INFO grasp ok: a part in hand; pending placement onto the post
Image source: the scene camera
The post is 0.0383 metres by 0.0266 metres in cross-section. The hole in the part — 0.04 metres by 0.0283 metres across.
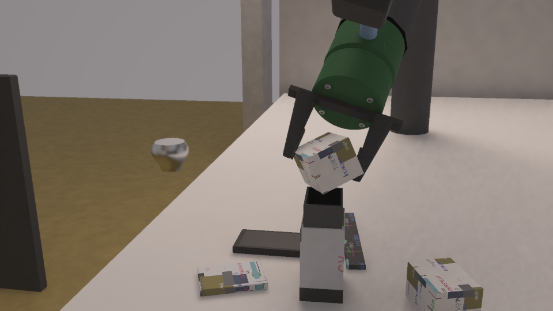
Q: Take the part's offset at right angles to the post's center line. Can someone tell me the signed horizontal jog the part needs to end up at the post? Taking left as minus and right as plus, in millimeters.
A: -6.1 mm

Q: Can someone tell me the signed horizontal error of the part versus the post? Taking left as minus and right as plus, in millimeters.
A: +6.1 mm

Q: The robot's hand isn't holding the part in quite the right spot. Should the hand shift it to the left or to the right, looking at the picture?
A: It should shift it to the left.

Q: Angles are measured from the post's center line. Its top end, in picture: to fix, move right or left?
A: right

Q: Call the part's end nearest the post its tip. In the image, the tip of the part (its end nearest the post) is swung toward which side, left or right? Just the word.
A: right

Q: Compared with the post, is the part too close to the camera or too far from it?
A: Too far

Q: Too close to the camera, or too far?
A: Too far.
